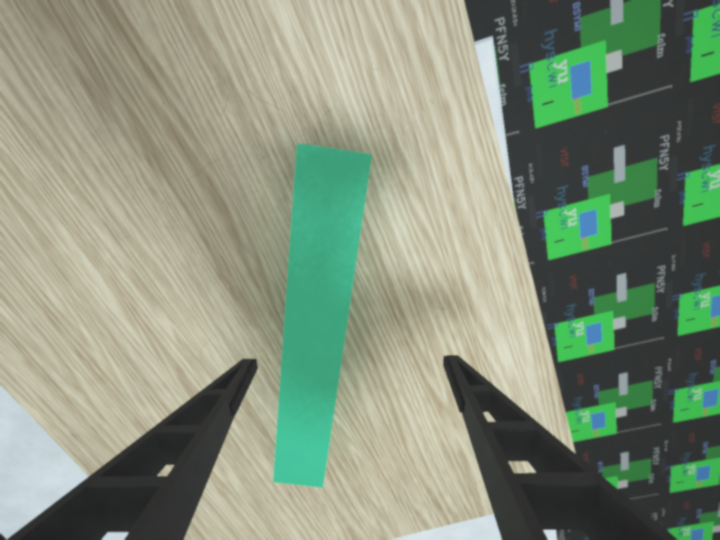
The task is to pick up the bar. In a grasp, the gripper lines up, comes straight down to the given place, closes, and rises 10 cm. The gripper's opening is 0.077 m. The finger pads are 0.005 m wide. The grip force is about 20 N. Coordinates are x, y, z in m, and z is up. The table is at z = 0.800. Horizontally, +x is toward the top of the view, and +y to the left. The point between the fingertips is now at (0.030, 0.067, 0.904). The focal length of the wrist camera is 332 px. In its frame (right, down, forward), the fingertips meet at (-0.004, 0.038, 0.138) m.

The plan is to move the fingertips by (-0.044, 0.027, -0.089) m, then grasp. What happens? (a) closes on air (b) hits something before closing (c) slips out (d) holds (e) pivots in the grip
d

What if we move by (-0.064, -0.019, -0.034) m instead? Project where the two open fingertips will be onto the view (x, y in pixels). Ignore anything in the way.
(320, 418) and (453, 417)

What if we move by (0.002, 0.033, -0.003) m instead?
(182, 353) and (363, 350)

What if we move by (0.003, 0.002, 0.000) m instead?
(252, 357) and (439, 354)

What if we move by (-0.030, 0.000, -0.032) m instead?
(281, 373) and (424, 371)
